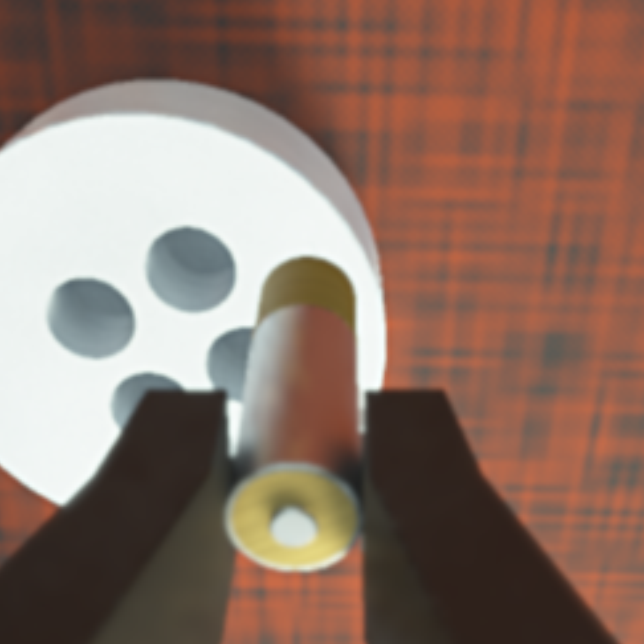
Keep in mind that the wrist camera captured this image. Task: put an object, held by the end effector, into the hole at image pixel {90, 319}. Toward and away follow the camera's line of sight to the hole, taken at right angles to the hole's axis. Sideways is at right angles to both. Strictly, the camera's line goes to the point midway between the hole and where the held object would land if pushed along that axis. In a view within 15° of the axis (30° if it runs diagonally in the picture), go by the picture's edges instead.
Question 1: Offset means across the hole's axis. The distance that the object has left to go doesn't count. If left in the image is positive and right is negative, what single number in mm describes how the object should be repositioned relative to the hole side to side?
+30.9 mm
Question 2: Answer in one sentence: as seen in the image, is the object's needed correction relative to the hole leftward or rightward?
Its needed correction is leftward.
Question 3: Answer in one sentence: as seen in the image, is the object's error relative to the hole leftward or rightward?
Its error is rightward.
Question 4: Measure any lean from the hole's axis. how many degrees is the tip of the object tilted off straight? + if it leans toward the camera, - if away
+3°
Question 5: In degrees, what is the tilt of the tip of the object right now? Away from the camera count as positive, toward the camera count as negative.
-3°
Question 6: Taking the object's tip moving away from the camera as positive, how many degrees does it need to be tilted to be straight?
3°
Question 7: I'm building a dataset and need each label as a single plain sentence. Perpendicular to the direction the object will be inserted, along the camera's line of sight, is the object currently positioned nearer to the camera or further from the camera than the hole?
It is positioned nearer to the camera.
